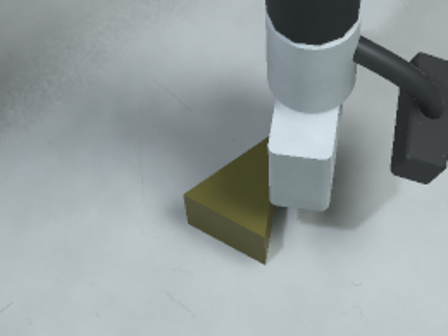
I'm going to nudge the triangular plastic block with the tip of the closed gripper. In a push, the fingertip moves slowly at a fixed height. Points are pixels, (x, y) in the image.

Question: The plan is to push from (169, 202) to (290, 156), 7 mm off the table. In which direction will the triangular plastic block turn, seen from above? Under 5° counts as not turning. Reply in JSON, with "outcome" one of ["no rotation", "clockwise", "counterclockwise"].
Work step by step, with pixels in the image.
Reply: In the image, it goes mostly right.
The center of mass is at (244, 200). Projected to the push's height, it's at (245, 209).
The push's line passes above the center of mass.
Pushing right, above the center of mass, turns it clockwise.
Answer: {"outcome": "clockwise"}
